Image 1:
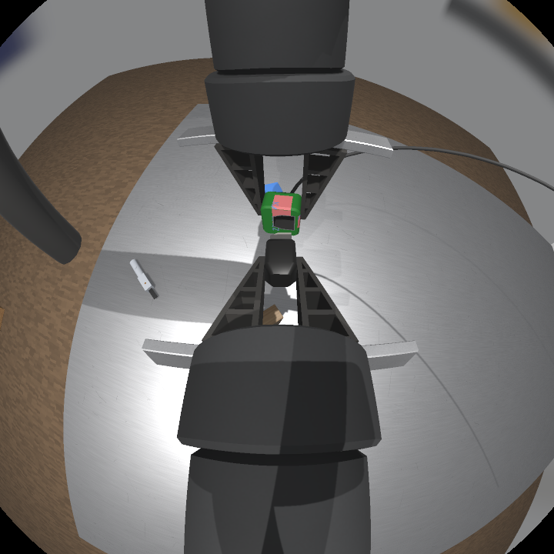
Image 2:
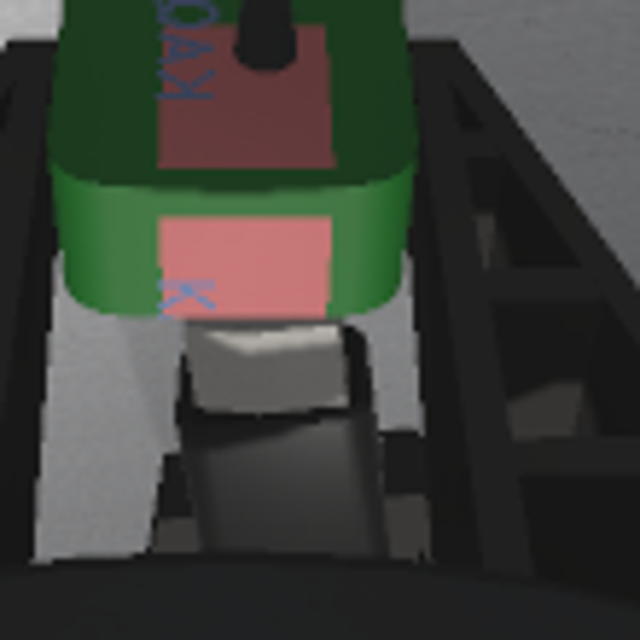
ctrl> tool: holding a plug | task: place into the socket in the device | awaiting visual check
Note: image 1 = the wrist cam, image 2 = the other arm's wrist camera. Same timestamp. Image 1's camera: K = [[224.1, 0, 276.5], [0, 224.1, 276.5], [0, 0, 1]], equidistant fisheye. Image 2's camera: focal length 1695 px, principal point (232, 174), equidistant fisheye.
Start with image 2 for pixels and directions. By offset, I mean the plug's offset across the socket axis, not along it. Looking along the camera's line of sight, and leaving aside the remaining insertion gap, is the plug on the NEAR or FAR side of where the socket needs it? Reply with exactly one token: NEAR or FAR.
FAR

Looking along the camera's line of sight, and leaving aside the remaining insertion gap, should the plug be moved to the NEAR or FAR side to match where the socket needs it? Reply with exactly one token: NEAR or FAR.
NEAR

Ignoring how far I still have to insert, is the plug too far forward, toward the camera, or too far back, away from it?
It's too far back.

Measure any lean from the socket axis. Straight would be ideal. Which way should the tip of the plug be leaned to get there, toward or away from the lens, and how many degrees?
Toward the lens, 19.2°

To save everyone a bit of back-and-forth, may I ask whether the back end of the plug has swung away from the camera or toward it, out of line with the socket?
Toward

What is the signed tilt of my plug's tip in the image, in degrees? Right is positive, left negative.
-8.6°
